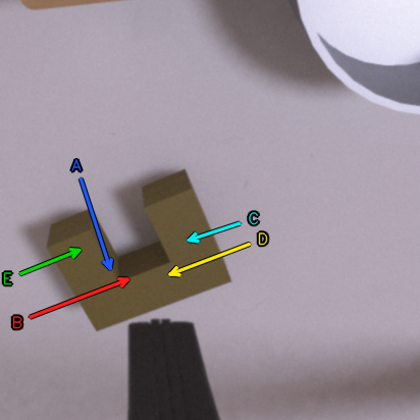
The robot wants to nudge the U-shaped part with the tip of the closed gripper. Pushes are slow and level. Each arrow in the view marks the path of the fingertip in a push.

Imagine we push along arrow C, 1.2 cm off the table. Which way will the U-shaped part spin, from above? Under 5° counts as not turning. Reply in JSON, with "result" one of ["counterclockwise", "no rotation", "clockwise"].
{"result": "no rotation"}

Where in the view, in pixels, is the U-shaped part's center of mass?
(142, 257)

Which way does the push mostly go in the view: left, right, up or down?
left

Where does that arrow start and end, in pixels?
From (239, 223) to (189, 240)
